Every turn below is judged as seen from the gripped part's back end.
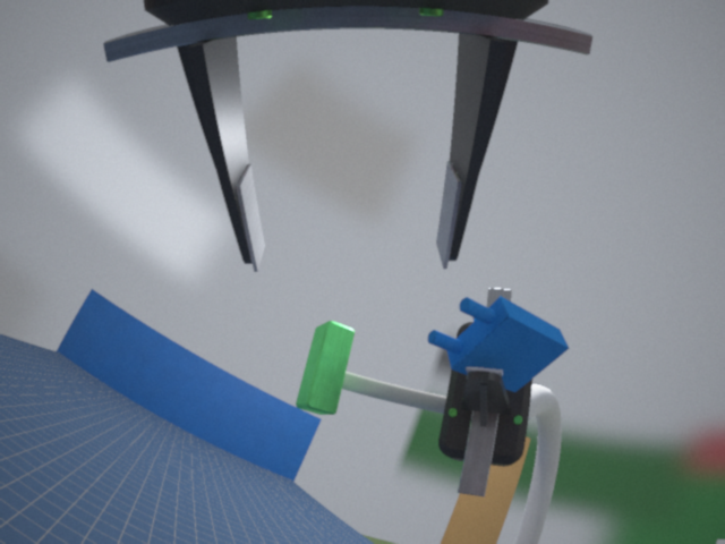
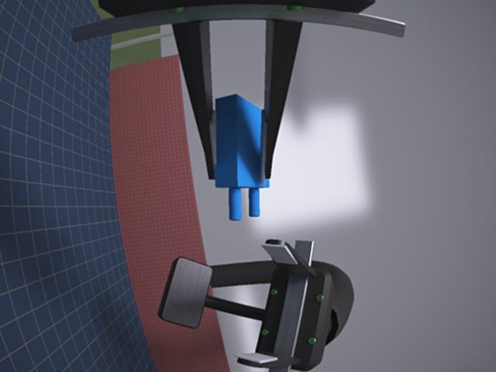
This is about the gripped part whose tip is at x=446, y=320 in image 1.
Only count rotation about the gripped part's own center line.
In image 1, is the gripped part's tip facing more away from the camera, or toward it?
toward

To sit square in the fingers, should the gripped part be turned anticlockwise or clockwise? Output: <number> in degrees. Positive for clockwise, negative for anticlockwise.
-29

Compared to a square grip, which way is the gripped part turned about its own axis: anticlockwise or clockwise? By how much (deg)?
clockwise, 29 degrees
